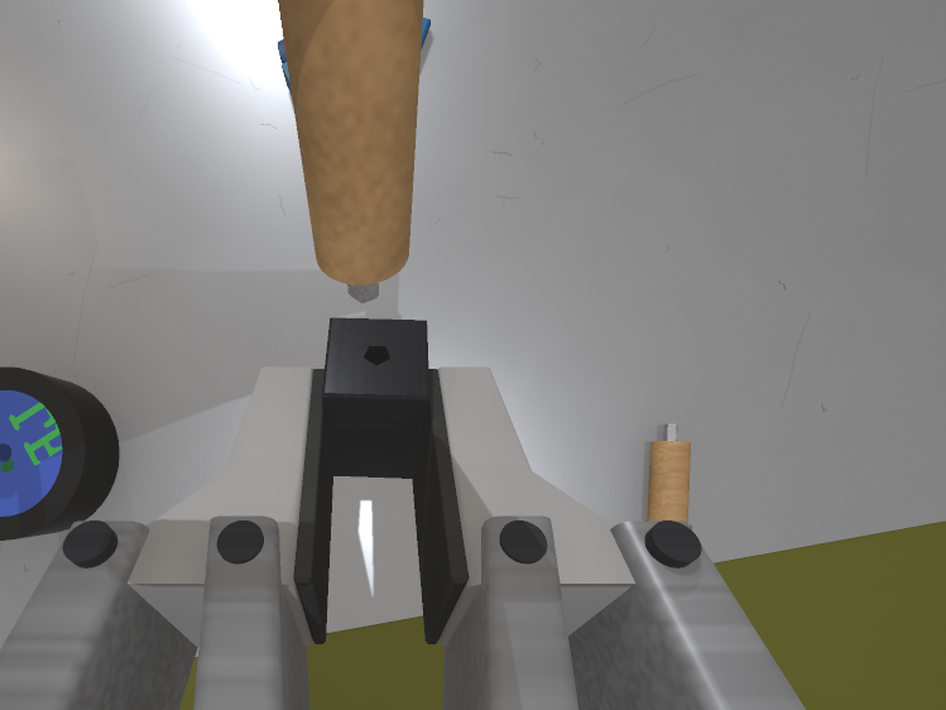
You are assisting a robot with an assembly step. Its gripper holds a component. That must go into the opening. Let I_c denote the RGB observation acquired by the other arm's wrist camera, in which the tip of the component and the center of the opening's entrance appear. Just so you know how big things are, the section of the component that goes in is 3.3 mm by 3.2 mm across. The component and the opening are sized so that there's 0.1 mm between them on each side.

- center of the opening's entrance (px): [377, 354]
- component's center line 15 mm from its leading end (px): [357, 144]
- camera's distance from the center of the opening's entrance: 6.2 cm
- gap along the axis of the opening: 12 mm
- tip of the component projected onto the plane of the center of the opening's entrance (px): [364, 366]
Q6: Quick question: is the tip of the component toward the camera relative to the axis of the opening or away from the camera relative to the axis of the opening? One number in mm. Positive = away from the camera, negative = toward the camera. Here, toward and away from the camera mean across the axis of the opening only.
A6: -2
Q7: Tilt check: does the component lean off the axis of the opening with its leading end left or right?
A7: right
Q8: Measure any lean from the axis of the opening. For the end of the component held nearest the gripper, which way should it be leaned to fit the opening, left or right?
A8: right
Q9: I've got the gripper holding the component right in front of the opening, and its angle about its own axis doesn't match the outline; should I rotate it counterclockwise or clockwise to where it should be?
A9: Rotate it 6° counterclockwise.
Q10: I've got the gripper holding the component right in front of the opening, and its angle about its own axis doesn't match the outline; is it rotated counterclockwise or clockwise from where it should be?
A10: It's rotated 6° clockwise from where it should be.
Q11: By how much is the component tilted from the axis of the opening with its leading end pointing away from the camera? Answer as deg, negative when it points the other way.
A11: 0
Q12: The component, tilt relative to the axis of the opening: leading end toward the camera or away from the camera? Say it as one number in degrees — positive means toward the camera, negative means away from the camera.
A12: 0
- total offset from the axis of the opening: 3 mm
